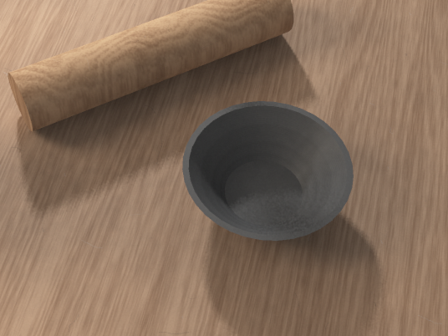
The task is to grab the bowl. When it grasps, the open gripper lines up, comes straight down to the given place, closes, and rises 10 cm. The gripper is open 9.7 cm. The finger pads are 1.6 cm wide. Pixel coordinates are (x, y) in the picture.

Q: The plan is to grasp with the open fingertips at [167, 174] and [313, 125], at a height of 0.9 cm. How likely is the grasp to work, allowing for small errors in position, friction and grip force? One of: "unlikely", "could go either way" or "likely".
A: could go either way
